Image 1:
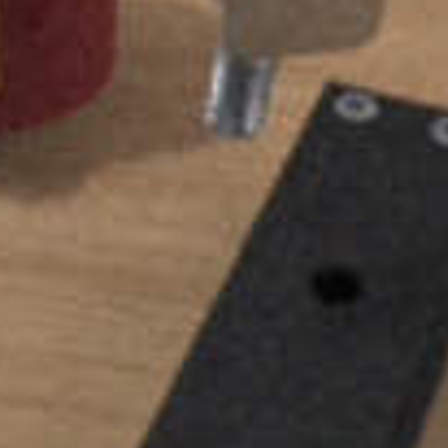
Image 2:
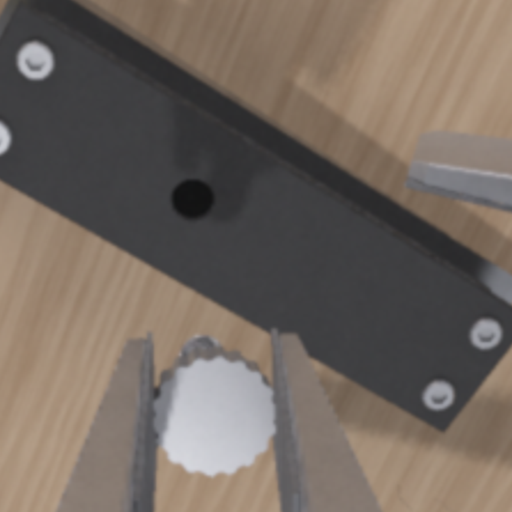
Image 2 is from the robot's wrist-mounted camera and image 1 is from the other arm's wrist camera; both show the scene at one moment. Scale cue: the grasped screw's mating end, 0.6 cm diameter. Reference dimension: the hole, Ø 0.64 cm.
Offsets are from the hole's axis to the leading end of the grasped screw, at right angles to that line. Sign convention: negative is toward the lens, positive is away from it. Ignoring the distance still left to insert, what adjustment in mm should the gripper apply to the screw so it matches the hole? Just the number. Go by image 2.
-12
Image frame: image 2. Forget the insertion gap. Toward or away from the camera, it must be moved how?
Toward the camera
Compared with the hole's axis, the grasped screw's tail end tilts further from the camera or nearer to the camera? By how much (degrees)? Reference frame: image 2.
nearer, 7°
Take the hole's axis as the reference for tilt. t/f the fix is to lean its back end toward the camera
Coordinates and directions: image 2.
false
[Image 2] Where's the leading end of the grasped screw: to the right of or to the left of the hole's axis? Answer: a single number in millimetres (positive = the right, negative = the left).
0
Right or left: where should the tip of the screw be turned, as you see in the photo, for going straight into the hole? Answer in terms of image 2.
right
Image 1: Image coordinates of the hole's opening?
[336, 283]
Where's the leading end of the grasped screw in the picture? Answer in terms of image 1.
[234, 121]
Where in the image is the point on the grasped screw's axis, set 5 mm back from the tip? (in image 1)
[242, 84]
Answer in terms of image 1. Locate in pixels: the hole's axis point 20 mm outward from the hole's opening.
[347, 151]
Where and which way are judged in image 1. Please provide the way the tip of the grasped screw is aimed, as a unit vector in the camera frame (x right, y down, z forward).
[-0.16, 0.73, 0.67]
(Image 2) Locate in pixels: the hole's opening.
[192, 200]
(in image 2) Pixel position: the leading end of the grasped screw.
[202, 355]
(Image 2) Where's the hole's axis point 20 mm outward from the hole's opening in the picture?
[195, 248]
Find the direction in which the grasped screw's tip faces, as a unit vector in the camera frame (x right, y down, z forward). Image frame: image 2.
[-0.11, -0.35, 0.93]
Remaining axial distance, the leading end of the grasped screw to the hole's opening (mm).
27 mm
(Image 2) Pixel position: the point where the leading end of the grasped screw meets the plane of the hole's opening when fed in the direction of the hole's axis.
[198, 280]
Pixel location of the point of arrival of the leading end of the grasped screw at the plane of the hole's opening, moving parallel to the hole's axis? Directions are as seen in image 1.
[229, 303]
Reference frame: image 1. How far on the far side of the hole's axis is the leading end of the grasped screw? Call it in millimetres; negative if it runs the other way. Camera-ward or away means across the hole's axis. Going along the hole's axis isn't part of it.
-4
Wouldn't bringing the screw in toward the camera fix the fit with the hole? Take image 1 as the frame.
No
